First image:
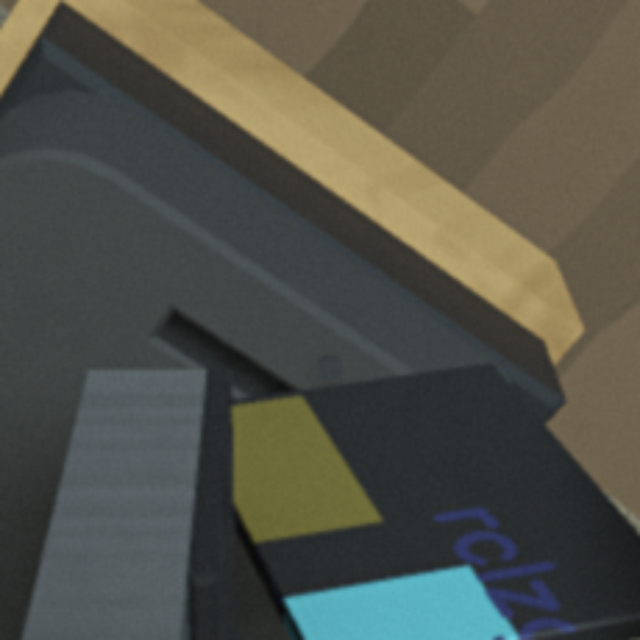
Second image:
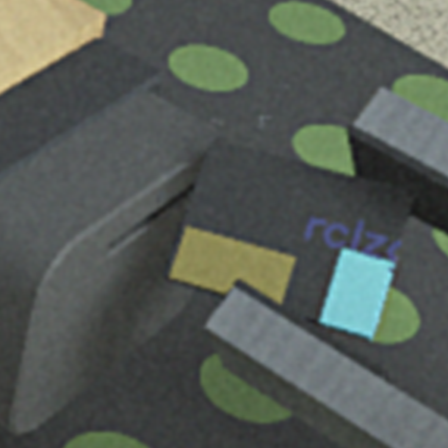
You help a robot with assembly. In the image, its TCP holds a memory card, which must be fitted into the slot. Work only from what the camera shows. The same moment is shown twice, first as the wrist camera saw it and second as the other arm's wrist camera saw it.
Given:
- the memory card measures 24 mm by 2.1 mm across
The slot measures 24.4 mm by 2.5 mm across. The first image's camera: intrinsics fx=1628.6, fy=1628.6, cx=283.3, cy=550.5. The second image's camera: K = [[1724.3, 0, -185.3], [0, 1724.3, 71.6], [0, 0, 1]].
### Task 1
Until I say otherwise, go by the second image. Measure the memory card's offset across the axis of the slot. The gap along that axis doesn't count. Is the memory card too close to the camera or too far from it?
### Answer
Too close
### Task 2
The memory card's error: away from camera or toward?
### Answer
Toward the camera.
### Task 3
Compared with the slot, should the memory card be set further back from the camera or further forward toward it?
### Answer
Further back
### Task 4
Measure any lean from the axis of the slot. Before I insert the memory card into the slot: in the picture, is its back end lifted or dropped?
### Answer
Lifted
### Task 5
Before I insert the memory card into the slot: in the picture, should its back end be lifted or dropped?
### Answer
Dropped
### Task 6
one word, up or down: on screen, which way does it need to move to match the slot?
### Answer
down
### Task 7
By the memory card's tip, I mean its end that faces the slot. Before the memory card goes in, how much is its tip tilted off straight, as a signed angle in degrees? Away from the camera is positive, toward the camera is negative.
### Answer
-9°
